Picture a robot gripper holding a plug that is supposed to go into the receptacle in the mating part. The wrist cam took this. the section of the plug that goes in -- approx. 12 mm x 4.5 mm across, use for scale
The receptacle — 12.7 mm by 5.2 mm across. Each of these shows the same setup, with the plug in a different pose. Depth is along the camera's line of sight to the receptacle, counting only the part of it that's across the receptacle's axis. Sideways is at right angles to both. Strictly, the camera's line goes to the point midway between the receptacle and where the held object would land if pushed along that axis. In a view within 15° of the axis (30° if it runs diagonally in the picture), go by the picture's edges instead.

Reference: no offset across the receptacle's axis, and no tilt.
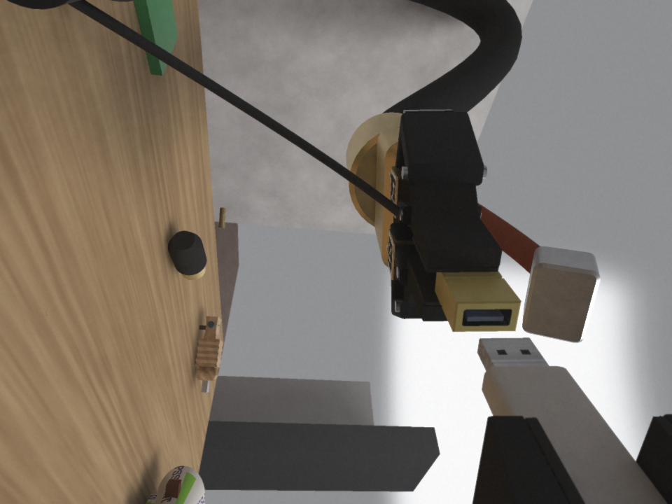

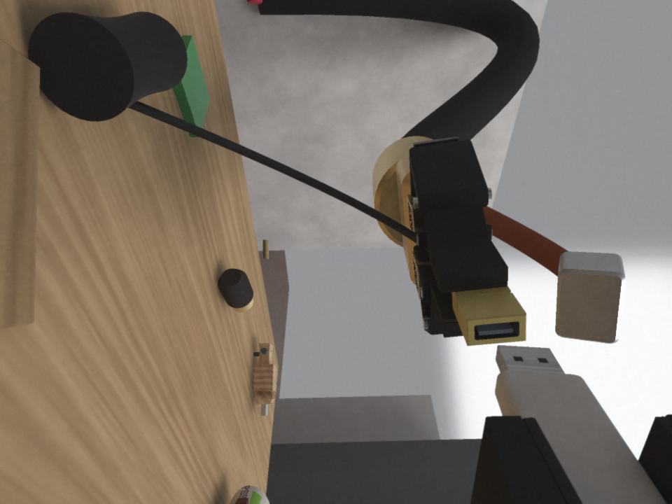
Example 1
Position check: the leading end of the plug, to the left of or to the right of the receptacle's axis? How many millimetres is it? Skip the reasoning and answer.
right, 2.8 mm
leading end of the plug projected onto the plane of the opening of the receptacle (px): (496, 309)
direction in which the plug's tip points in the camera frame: [0.13, -0.35, 0.93]

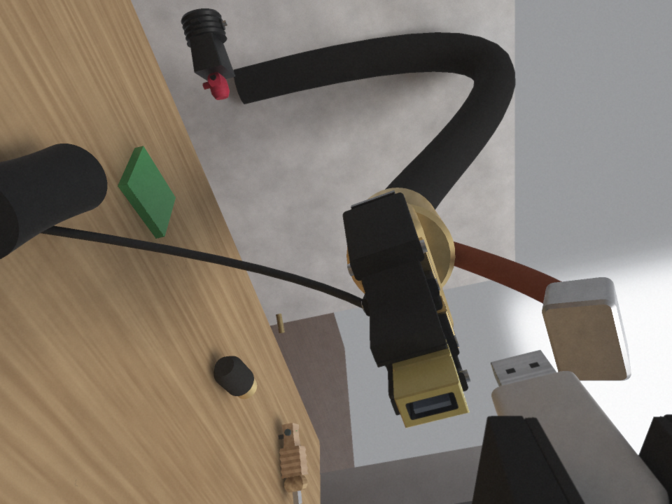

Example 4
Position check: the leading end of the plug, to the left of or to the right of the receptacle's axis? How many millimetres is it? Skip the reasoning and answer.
right, 23.1 mm
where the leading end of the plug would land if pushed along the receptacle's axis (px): (517, 363)
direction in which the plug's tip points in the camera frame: [0.11, -0.27, 0.96]

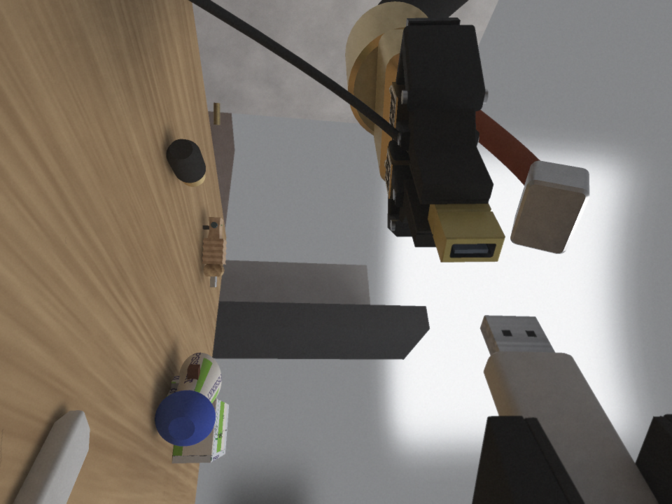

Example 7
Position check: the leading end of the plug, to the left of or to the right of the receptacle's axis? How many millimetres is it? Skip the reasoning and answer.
right, 1.3 mm
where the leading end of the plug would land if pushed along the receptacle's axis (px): (474, 243)
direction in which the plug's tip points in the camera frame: [-0.01, -0.58, 0.81]

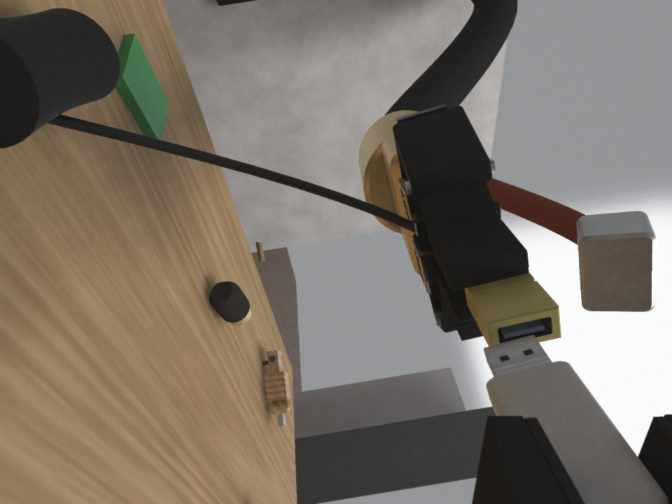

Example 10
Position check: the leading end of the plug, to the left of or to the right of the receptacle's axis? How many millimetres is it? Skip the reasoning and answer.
left, 5.1 mm
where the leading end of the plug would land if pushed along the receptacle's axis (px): (506, 341)
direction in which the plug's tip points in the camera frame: [0.05, -0.39, 0.92]

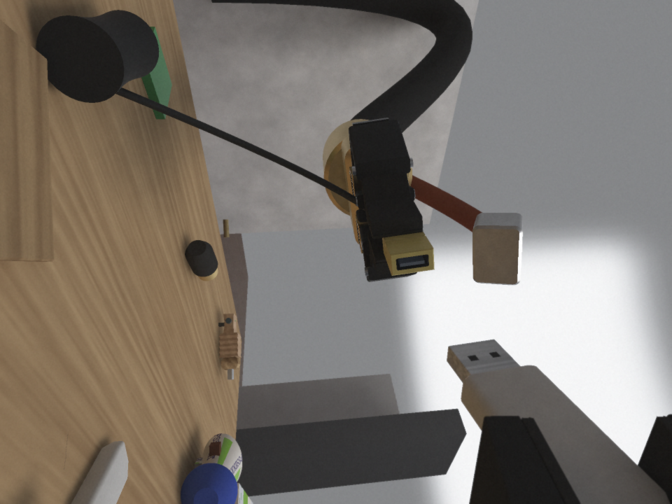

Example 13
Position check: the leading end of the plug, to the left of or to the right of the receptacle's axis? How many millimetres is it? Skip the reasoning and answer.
right, 3.6 mm
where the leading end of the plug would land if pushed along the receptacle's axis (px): (412, 242)
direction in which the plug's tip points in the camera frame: [-0.21, -0.38, 0.90]

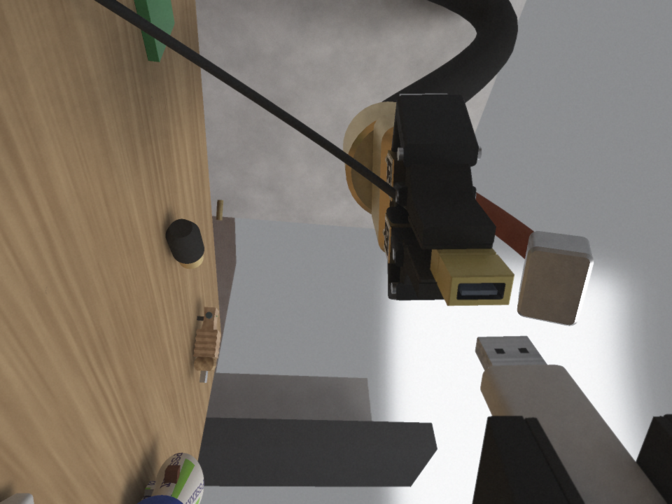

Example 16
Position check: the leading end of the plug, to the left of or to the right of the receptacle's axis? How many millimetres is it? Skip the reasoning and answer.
left, 2.5 mm
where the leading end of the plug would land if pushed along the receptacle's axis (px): (479, 306)
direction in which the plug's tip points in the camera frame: [-0.02, -0.42, 0.91]
